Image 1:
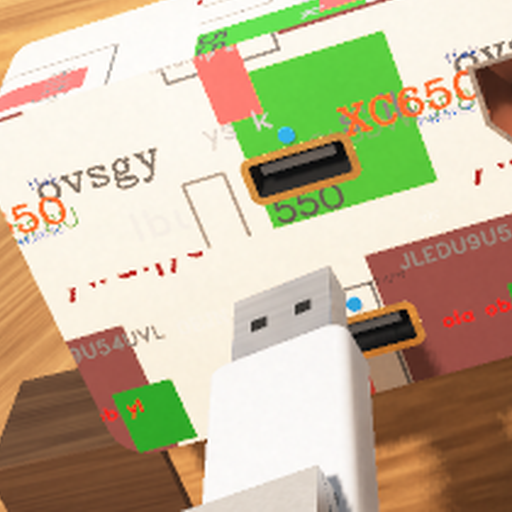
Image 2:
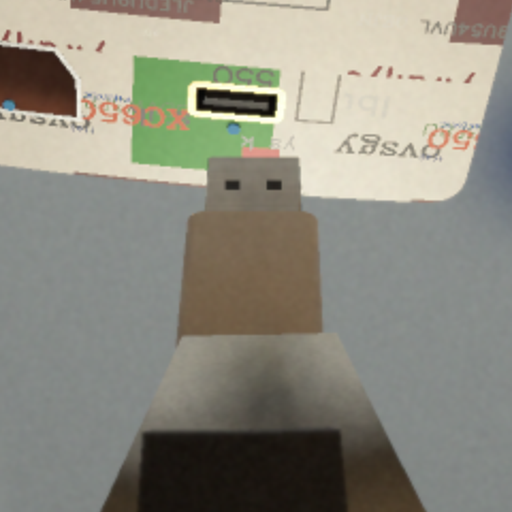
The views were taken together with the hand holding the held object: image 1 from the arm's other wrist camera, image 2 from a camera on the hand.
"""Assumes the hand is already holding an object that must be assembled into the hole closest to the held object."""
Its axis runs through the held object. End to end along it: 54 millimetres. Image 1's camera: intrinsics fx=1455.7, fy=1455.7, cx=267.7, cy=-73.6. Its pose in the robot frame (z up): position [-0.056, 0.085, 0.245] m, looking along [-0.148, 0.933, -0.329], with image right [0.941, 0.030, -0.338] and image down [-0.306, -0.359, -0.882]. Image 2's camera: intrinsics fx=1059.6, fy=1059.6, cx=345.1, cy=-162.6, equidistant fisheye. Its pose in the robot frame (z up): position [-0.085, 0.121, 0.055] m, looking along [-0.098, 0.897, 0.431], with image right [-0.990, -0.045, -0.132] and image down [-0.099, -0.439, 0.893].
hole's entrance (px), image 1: [300, 169]
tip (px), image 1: [289, 297]
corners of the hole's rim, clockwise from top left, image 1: [247, 167], [341, 139], [353, 171], [260, 198]
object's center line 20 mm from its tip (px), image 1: [289, 424]
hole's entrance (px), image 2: [236, 102]
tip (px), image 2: [254, 168]
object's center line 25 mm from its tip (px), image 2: [251, 309]
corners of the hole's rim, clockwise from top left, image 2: [196, 86], [278, 94], [275, 117], [194, 110]
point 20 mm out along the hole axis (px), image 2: [230, 197]
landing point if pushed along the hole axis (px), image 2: [257, 79]
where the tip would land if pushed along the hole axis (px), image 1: [292, 207]
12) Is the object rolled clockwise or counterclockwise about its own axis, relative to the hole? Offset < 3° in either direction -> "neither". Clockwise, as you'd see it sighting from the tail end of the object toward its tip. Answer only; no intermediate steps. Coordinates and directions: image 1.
counterclockwise
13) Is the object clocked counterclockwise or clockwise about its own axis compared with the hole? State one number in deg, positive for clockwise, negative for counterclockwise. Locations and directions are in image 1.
-6
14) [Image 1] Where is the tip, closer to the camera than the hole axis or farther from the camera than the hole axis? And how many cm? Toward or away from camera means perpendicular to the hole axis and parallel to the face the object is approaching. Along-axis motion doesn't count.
farther, 0.54 cm
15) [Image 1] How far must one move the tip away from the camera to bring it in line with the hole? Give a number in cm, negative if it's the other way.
-0.54
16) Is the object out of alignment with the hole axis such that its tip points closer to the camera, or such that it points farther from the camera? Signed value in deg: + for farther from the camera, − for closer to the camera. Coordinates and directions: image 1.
-3
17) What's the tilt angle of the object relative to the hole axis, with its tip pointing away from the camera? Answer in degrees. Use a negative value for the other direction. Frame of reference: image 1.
-3
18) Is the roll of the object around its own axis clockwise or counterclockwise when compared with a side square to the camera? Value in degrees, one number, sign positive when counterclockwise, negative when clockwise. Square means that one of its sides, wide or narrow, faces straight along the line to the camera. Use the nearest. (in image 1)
26
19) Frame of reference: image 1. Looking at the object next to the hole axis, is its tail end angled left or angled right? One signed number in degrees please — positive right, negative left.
1
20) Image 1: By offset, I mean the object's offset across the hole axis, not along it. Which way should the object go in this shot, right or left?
It should go right.
